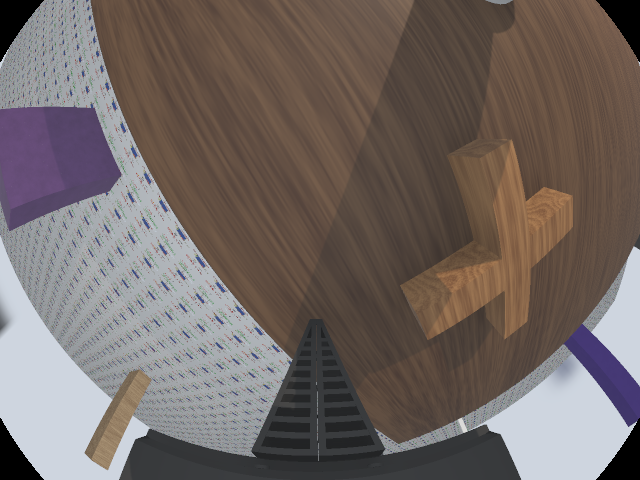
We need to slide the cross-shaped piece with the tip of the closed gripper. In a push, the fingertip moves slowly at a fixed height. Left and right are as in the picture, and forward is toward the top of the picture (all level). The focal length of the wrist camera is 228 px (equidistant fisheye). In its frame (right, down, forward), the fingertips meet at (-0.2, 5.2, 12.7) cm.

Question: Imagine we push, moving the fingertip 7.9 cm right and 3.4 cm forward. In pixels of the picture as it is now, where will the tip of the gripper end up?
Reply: (452, 273)

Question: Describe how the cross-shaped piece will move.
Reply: It slides along with almost no turn.
